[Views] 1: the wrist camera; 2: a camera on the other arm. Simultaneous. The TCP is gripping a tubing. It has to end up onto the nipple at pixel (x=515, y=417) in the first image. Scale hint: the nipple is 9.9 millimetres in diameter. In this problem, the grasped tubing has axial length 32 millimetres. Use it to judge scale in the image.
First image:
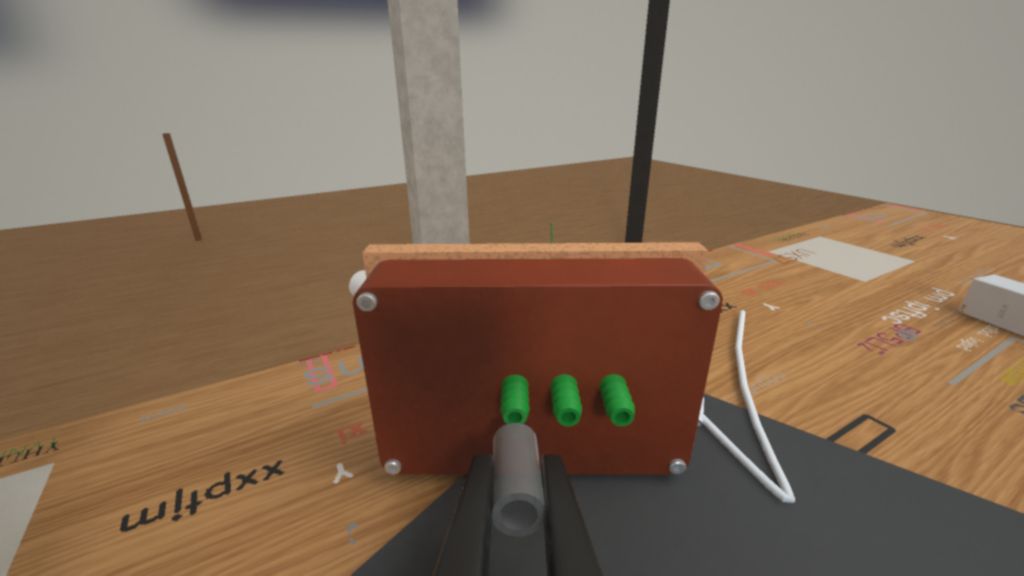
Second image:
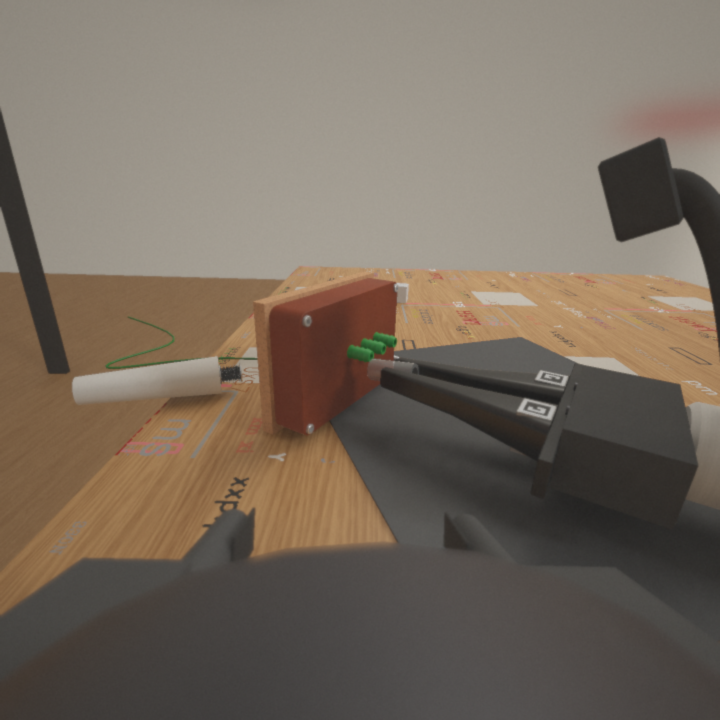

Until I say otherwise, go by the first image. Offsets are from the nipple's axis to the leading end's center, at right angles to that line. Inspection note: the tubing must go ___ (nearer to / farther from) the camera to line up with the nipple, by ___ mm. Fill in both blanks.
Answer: Nearer to, 9.4 mm
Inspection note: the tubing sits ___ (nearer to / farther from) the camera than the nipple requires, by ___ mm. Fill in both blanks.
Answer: Farther from, 9.4 mm
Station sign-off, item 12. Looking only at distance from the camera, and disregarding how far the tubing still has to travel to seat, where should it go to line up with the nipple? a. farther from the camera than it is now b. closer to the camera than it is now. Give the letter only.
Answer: b
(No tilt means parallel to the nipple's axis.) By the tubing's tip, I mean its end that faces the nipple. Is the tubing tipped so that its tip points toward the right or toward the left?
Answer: Its tip points toward the left.
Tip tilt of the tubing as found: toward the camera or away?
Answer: As found, the tip is tilted 7° away from the camera.
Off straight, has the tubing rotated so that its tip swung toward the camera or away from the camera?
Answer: Away from the camera
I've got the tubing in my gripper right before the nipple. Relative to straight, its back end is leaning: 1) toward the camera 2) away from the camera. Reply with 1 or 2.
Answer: 1
